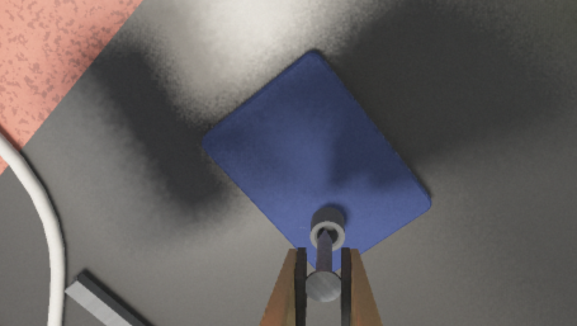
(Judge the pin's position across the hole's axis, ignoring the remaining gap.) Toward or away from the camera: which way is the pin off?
Toward the camera
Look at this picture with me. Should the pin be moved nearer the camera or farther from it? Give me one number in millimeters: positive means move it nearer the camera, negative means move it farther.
-11 mm
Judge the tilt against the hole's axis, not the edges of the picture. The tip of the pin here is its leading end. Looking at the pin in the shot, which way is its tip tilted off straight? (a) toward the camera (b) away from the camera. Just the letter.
a
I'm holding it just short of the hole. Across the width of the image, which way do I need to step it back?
To the right.
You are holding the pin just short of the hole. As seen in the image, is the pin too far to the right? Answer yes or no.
No
